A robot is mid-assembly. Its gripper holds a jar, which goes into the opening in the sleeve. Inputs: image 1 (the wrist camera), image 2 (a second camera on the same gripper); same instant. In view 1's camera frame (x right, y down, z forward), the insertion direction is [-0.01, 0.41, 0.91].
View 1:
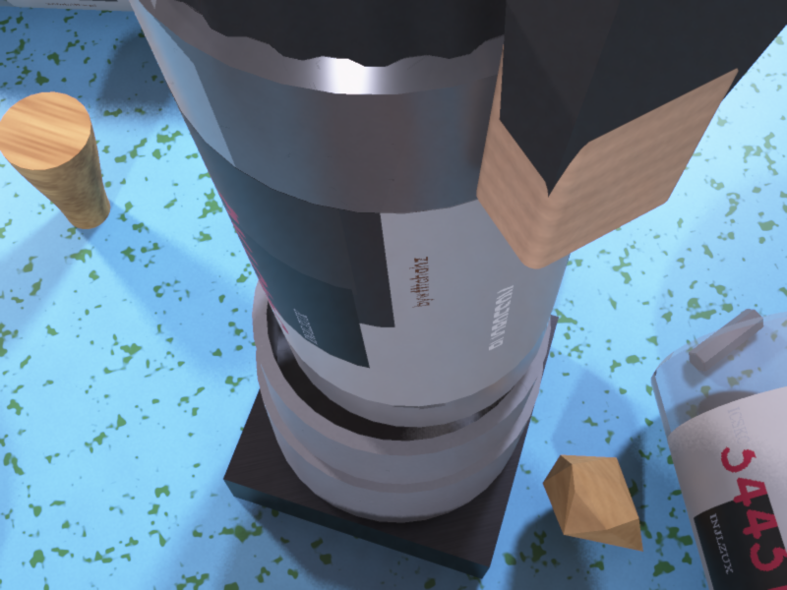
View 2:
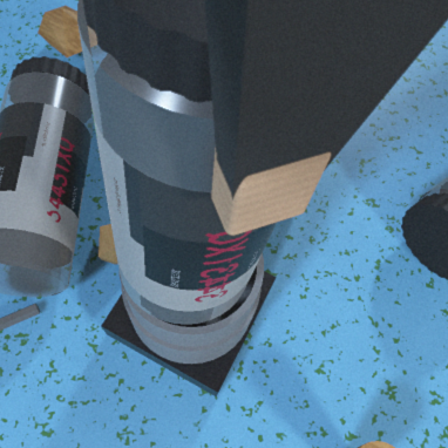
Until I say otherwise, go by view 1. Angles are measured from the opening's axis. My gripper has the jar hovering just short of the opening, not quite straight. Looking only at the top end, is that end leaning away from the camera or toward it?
Toward the camera.

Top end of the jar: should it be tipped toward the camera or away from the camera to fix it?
away

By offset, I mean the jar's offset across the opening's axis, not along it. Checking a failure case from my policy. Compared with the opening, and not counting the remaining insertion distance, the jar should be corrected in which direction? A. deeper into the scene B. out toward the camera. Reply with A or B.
B

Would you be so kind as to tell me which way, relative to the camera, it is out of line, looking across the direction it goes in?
Away from the camera

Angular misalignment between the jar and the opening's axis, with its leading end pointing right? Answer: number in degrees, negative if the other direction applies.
3

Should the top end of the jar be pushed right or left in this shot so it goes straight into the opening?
Right.

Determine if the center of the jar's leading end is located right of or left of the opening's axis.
Right
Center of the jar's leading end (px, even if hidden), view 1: [414, 299]
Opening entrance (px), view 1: [401, 309]
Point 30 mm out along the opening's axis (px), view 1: [404, 243]
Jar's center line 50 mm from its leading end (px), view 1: [407, 187]
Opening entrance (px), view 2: [191, 262]
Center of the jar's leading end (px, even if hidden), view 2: [184, 262]
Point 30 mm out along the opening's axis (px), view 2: [192, 232]
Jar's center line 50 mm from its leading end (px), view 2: [193, 200]
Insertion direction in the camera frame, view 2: [-0.02, 0.42, 0.91]
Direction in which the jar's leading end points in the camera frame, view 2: [-0.09, 0.46, 0.89]
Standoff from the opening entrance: 2.2 mm
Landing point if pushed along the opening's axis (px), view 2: [184, 264]
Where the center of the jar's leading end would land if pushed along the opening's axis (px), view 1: [414, 303]
